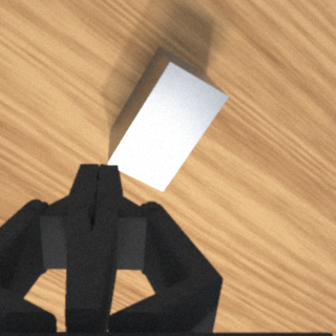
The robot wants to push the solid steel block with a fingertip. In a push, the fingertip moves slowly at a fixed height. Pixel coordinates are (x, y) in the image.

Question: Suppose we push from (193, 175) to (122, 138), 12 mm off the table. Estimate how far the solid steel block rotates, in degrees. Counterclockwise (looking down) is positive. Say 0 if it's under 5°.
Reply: -51
